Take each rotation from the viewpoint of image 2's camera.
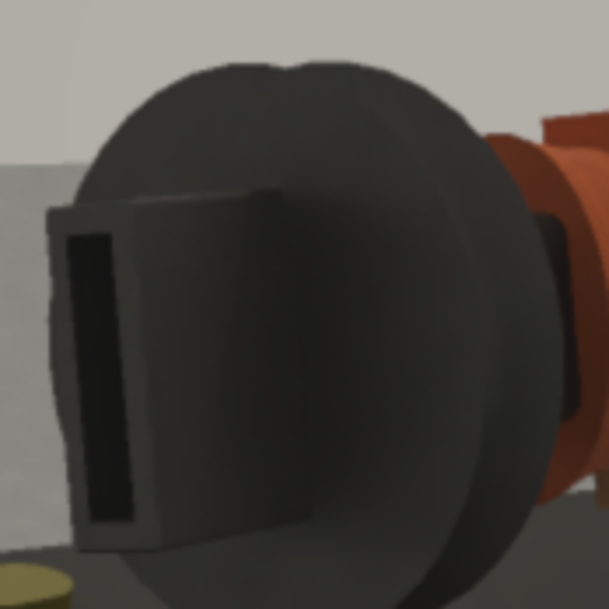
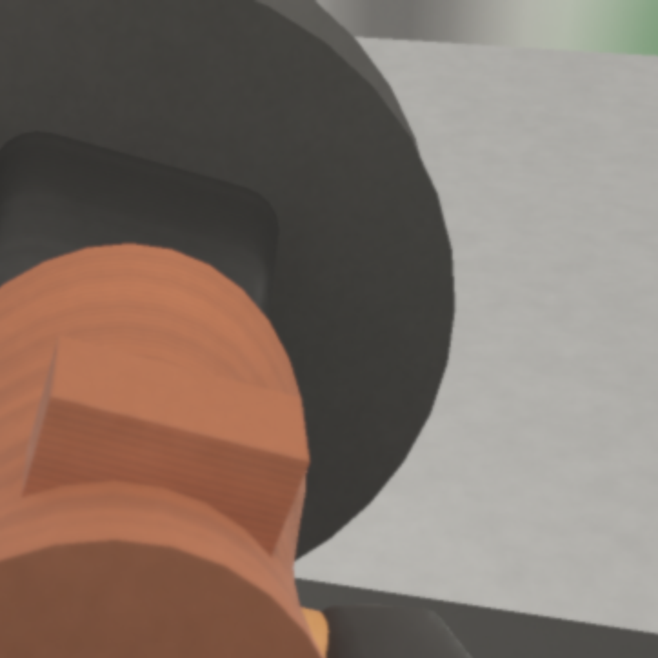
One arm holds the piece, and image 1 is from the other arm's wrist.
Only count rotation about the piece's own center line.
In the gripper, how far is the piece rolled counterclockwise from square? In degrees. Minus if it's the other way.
-17
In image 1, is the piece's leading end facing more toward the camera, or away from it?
toward
